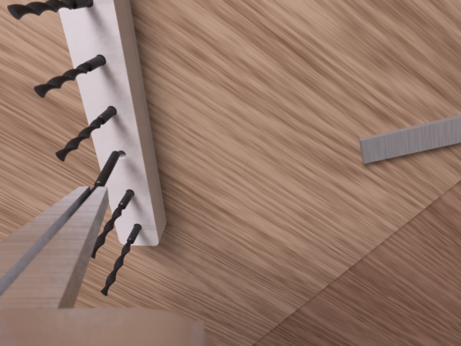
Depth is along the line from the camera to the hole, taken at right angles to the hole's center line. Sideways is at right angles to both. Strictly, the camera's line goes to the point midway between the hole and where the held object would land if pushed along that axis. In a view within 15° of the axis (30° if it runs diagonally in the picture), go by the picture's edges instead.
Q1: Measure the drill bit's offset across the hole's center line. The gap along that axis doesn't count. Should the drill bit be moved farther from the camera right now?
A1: Yes
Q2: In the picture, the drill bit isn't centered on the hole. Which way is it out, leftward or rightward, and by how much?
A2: Leftward, 2.6 mm
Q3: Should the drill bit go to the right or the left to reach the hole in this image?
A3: The right
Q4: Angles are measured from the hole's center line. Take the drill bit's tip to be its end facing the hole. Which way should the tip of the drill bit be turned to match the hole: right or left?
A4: Right
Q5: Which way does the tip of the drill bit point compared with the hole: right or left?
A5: Left
